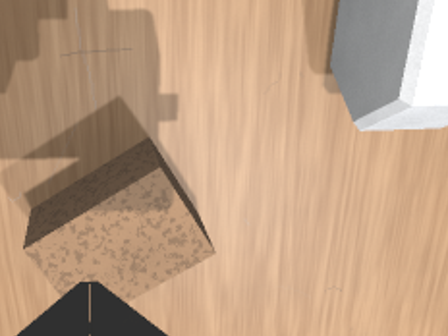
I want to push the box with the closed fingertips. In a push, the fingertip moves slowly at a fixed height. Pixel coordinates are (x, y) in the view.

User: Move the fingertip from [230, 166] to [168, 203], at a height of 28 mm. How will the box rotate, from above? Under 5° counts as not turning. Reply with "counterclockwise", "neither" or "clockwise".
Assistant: neither
